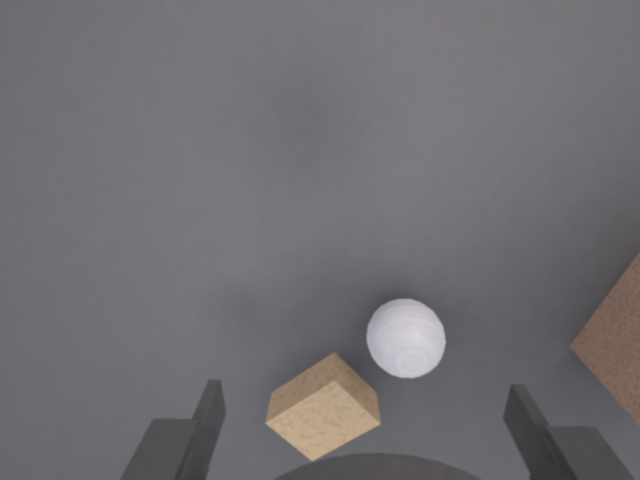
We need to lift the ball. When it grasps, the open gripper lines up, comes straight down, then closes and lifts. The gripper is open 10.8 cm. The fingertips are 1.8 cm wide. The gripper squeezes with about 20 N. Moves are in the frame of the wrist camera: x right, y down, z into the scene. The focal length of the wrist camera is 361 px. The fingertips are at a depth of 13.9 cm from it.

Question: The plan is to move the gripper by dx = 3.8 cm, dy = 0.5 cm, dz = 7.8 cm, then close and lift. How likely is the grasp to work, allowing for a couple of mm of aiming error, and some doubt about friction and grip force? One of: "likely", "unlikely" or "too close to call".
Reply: too close to call

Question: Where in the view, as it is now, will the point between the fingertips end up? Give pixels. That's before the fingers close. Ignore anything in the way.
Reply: (409, 349)

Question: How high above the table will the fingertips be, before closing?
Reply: 3.5 cm
